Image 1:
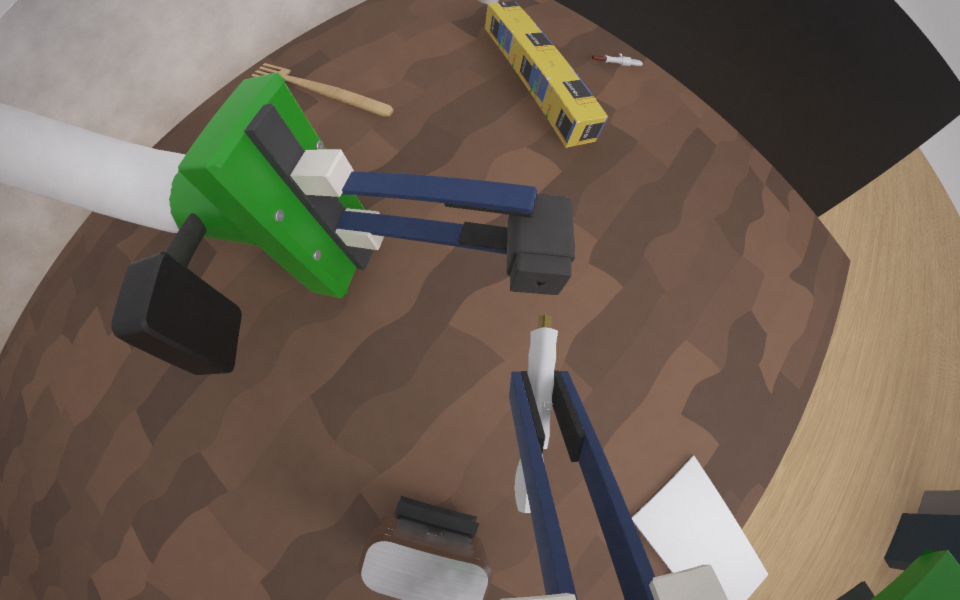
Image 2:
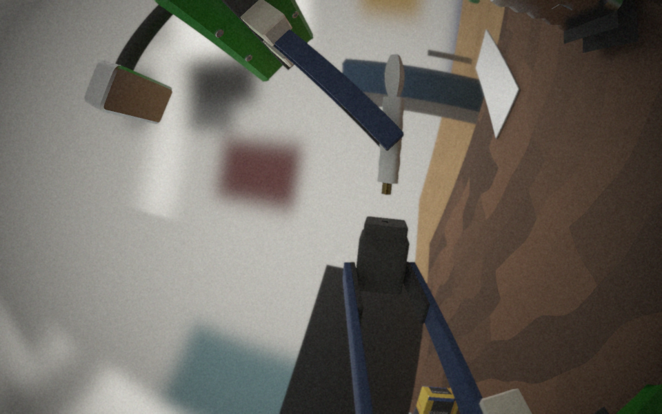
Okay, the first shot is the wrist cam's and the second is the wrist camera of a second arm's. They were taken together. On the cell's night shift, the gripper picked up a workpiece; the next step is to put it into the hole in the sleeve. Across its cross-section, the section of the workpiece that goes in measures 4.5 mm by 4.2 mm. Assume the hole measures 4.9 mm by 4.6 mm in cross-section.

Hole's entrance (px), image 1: x=539, y=283
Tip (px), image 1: x=545, y=316
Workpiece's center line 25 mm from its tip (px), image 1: x=539, y=389
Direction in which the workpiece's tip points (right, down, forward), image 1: [0.12, -0.93, 0.35]
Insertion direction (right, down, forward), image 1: [0.06, -0.93, 0.35]
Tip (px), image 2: x=386, y=194
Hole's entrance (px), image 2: x=386, y=221
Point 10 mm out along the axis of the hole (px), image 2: x=388, y=199
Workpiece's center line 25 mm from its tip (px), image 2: x=391, y=139
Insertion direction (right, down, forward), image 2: [-0.07, 0.98, 0.16]
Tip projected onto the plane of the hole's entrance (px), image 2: x=383, y=220
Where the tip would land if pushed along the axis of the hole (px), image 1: x=545, y=283
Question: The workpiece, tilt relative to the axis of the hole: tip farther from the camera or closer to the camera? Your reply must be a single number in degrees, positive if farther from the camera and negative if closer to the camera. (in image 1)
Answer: +1
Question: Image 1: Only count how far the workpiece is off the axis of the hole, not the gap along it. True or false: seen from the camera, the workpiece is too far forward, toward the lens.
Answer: True
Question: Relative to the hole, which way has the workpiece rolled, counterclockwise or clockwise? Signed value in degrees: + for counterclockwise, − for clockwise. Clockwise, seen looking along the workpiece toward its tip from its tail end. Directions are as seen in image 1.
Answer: -24
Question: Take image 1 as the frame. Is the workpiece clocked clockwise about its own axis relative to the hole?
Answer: Yes
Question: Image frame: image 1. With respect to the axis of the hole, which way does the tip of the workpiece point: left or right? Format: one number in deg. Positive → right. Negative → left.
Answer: +4
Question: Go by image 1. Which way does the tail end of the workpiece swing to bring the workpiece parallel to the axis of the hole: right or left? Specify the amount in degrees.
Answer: 4° right
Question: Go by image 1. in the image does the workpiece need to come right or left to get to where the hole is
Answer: left
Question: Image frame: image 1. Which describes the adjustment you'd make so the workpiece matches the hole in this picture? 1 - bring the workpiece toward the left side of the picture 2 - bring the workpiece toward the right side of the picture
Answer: 1
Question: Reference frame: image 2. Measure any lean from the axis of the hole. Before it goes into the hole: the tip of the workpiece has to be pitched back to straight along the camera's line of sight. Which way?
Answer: Toward the lens
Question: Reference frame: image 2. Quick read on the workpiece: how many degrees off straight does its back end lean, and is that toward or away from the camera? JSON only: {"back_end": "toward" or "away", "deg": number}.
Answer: {"back_end": "toward", "deg": 4}
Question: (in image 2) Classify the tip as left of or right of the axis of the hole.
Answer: Left
